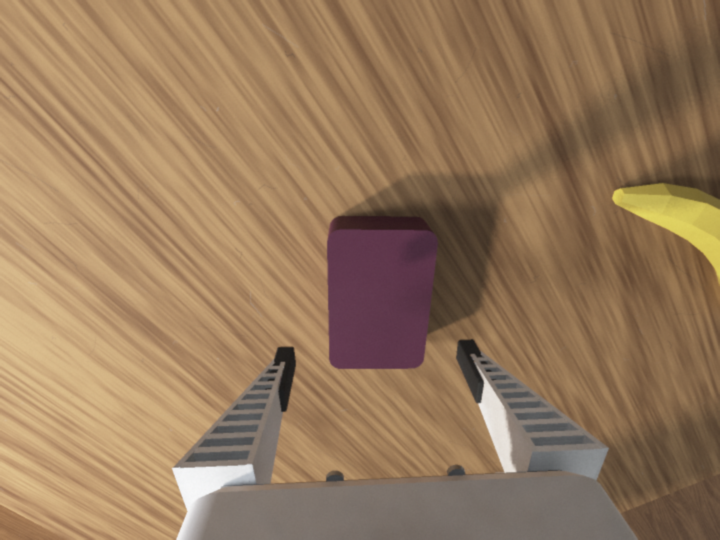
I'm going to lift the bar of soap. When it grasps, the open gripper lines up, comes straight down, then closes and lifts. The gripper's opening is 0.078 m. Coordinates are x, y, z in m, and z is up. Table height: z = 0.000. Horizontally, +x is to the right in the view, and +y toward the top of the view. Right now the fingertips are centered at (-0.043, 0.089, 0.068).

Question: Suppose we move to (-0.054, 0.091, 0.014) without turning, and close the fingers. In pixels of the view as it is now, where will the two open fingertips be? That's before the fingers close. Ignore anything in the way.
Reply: (288, 298) and (414, 293)

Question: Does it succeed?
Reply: No

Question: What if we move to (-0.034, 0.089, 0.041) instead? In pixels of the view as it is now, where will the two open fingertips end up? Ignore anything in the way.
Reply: (316, 324) and (457, 319)

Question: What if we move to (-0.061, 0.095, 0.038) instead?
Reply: (268, 312) and (409, 307)

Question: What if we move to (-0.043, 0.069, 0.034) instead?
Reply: (305, 347) and (436, 341)

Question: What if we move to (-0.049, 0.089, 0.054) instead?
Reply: (286, 338) and (436, 332)
